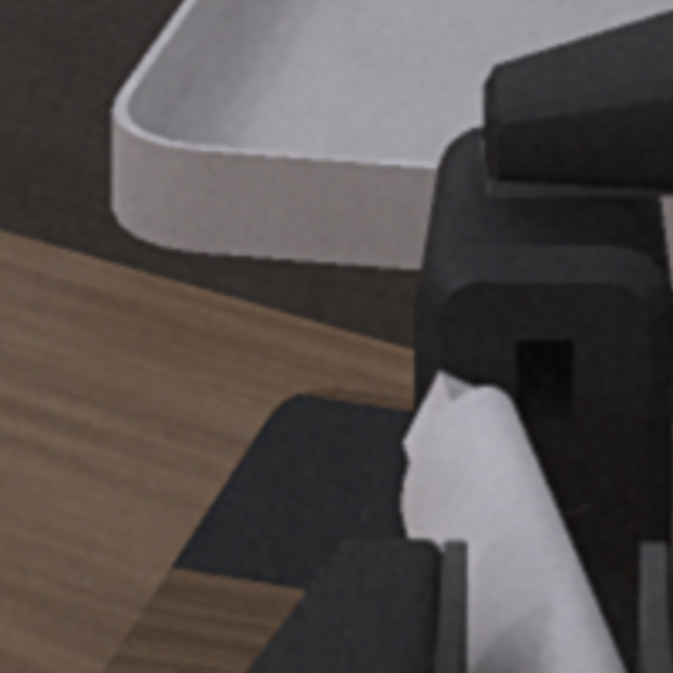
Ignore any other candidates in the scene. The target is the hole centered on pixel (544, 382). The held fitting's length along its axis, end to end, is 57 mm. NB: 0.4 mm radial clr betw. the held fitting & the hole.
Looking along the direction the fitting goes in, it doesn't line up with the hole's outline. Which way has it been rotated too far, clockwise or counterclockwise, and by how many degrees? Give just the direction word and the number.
clockwise 28

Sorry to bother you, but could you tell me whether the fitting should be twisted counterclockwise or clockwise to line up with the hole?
Counterclockwise

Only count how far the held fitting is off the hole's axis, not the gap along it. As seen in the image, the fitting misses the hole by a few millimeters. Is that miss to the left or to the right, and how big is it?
To the left, 7 mm

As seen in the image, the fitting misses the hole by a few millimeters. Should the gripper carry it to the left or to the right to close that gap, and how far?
To the right, 7 mm

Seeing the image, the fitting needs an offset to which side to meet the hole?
The right

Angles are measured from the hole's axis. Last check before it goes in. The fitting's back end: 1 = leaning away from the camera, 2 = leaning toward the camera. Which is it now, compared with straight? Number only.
2

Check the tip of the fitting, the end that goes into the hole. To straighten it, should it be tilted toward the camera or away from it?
Toward the camera

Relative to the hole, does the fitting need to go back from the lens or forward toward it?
Forward toward the lens, 2 mm.

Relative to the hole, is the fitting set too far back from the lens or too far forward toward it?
Too far back from the lens, 2 mm.

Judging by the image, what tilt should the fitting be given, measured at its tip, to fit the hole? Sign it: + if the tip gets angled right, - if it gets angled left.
9°

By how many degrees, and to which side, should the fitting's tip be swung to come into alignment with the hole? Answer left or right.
9 degrees, right

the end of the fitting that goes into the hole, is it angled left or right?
left
